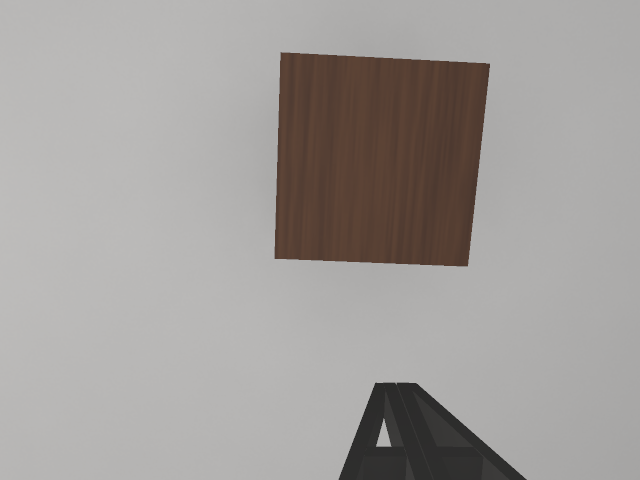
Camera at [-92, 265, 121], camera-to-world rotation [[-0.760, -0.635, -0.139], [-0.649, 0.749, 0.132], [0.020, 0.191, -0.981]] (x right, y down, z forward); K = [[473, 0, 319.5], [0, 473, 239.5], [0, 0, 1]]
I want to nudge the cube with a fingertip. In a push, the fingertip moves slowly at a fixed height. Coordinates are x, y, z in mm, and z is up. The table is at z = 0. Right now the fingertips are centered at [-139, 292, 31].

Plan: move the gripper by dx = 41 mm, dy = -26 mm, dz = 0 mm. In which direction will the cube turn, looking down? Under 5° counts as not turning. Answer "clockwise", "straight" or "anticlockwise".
clockwise

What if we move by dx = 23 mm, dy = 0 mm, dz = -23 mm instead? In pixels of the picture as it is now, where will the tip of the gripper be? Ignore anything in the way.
[311, 294]

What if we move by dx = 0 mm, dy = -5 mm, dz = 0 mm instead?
[411, 378]

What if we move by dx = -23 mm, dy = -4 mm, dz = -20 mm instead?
[458, 397]
